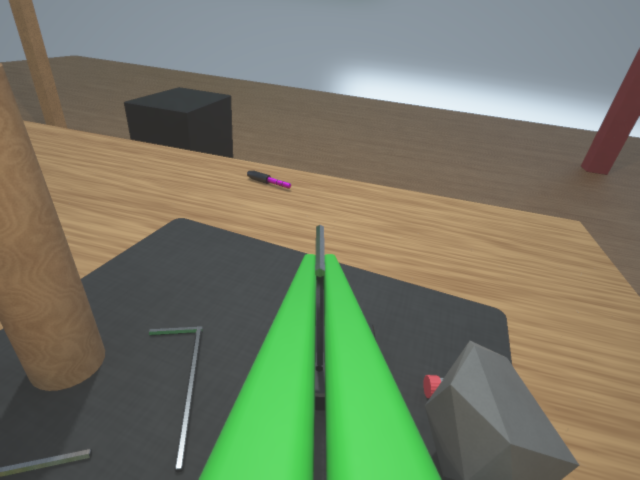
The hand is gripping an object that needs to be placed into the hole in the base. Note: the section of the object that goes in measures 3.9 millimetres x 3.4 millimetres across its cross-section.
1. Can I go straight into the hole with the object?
Not yet. Tilt the object's back end 5 degrees to the right, pivoting on its tip. Then slide it straight in.
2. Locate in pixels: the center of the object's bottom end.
(319, 363)
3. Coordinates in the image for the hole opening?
(319, 368)
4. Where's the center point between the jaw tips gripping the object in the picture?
(319, 266)
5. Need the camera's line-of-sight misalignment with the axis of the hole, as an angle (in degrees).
39
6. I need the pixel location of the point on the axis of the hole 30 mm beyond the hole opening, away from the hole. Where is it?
(324, 329)
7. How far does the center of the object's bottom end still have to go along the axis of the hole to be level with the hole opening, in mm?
4.2 mm
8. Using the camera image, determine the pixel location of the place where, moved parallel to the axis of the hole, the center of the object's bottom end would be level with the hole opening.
(319, 368)
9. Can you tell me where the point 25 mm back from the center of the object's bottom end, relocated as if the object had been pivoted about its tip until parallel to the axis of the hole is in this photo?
(324, 330)
